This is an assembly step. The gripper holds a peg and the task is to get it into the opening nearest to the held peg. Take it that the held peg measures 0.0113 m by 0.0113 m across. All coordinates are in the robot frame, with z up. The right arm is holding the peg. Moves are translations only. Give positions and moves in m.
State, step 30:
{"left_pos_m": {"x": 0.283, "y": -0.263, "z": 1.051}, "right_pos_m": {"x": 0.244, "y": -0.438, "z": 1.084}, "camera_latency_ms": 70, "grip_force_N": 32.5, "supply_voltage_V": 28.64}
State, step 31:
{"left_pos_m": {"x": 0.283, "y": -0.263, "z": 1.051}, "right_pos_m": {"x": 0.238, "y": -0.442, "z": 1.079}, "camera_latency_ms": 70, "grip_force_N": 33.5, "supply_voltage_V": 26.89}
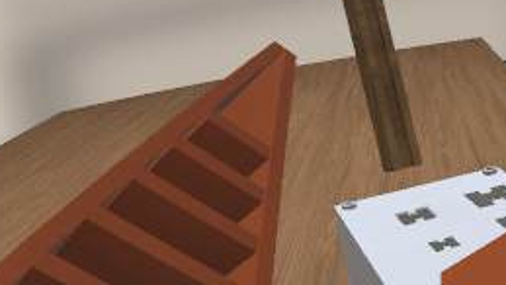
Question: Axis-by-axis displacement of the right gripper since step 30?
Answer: {"x": -0.006, "y": -0.004, "z": -0.005}
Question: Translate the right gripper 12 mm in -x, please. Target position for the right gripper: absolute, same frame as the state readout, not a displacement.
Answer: {"x": 0.226, "y": -0.442, "z": 1.079}
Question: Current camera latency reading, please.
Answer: 70 ms
